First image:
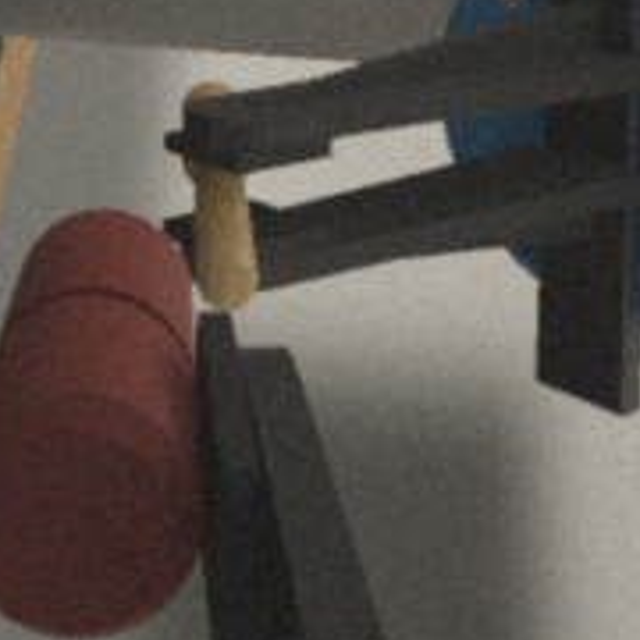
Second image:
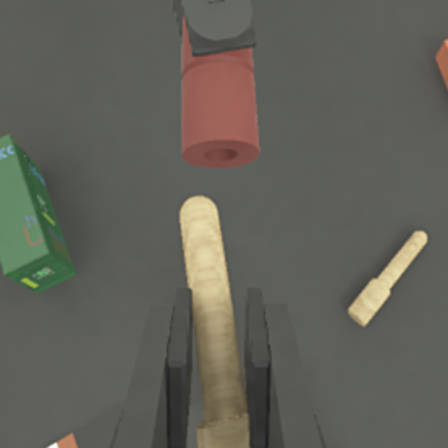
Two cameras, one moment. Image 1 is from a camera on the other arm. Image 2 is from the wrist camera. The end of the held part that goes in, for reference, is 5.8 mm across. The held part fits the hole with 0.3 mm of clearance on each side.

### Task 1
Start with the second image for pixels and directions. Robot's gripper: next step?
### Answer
Swing the held part's tail end 7° left, pivoting on its tip. Shift the held part 4.3 mm right and 10.8 mm away from the camera. Then guide it straight in.
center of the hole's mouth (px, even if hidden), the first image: (104, 294)
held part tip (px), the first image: (228, 295)
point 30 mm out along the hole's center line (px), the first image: (120, 181)
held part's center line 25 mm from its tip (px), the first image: (218, 179)
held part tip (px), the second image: (196, 197)
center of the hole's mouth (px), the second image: (220, 154)
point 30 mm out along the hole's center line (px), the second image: (227, 331)
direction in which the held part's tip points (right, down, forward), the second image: [-0.17, -0.87, 0.46]
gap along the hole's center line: 11.3 mm
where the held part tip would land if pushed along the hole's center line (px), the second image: (195, 131)
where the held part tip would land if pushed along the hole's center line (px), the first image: (235, 351)

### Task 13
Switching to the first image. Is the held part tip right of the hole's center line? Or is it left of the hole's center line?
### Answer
right

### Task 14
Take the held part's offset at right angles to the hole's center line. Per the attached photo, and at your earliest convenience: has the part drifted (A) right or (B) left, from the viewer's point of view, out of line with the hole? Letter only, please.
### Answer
A
